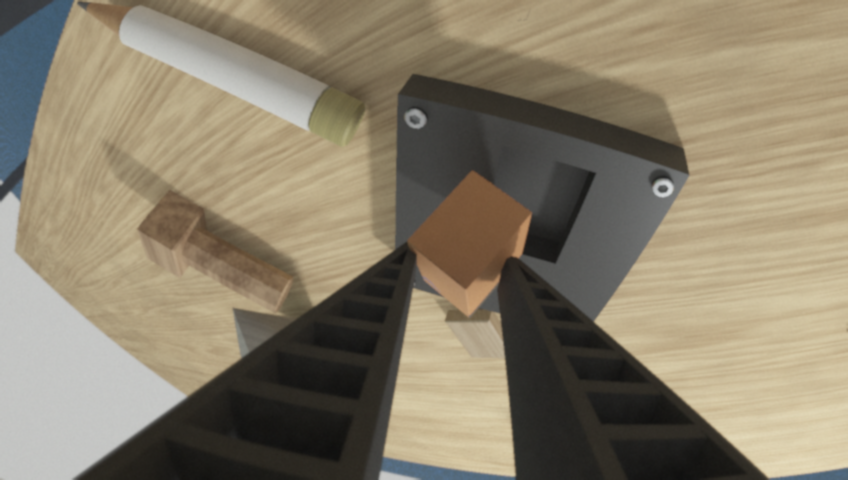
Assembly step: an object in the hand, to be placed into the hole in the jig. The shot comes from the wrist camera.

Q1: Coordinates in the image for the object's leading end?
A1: (499, 217)
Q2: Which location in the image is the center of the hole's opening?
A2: (532, 211)
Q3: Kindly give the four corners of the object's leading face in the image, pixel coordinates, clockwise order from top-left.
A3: (472, 169), (532, 212), (521, 257), (475, 222)
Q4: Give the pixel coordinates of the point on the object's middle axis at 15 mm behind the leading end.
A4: (462, 260)
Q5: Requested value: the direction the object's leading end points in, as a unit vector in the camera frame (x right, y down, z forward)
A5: [0.66, -0.72, 0.19]
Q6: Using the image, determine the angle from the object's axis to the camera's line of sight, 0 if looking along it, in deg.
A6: 70
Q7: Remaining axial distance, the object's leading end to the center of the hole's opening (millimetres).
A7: 10.7 mm
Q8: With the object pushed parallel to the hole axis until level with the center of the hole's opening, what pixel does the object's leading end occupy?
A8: (507, 191)
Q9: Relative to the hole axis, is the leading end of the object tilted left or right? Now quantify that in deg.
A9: 25° right
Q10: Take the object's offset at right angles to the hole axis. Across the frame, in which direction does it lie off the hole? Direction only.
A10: left
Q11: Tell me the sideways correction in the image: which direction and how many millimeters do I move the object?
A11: Right, 8.3 mm
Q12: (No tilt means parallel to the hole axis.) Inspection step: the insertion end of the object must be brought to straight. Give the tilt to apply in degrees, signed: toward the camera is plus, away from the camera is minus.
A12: -21°
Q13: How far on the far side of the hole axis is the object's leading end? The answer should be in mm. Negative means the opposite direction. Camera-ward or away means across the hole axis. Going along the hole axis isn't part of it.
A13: -5.2
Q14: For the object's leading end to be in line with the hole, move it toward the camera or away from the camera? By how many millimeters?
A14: 5.2 mm away
